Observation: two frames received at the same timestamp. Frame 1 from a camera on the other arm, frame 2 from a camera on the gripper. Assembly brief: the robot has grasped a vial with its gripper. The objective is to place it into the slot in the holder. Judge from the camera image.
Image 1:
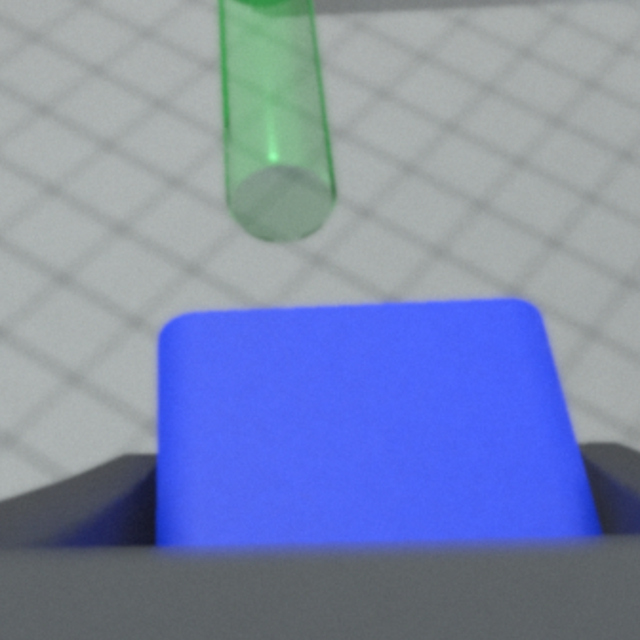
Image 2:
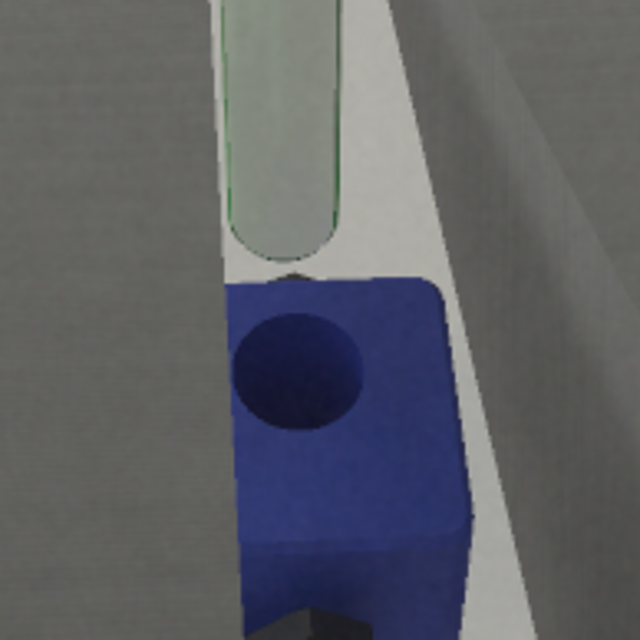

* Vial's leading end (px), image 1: [282, 204]
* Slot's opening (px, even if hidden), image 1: [302, 404]
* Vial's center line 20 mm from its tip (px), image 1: [270, 69]
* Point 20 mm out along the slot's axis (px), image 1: [286, 232]
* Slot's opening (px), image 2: [298, 370]
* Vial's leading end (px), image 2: [283, 219]
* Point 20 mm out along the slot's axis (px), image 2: [301, 234]
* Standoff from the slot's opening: 21.9 mm
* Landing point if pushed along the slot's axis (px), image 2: [281, 369]
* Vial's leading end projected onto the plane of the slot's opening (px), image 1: [299, 390]
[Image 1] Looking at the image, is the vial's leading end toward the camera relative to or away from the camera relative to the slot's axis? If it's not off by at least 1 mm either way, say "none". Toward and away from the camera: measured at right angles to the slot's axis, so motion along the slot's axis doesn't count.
Toward
